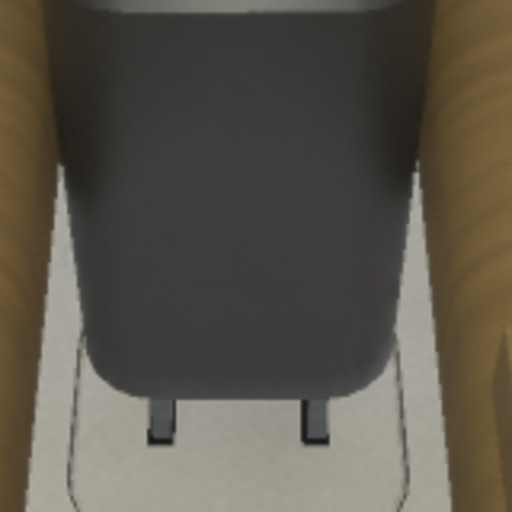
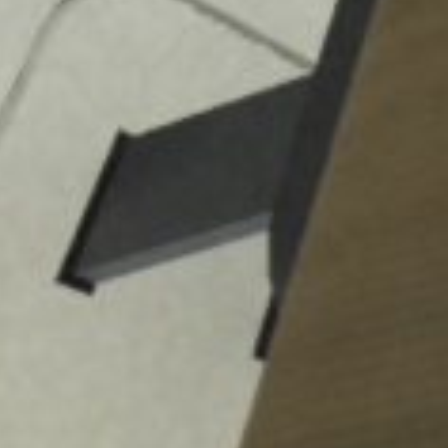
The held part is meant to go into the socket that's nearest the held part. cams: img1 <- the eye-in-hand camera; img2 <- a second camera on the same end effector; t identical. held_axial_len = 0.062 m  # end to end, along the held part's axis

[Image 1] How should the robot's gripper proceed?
It's lined up and straight, so push it straight in.
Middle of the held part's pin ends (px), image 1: (239, 405)
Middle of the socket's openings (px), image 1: (238, 406)
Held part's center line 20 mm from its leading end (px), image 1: (239, 271)
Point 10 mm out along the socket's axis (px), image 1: (238, 343)
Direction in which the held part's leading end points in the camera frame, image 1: [0.00, 0.72, 0.69]
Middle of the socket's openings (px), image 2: (201, 250)
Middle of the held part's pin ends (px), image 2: (205, 250)
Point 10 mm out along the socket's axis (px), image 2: (340, 207)
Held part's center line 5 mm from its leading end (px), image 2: (273, 229)
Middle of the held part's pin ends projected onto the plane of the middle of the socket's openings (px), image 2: (203, 251)
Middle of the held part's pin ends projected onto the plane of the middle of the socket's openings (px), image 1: (239, 406)
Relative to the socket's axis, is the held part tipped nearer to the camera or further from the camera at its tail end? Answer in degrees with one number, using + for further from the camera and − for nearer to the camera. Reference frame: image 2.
-0.1
